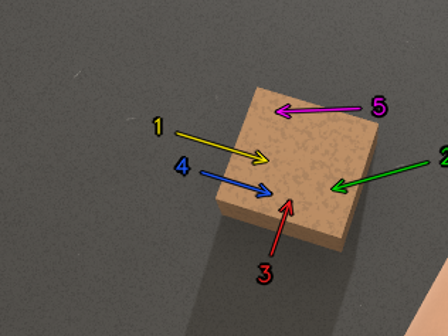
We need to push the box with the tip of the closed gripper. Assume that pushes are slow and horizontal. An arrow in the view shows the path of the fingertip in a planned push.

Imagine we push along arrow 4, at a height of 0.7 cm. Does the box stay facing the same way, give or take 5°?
No

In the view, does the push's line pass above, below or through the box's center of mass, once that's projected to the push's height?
Below it

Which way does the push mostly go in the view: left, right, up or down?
right

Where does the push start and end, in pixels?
From (201, 172) to (270, 193)
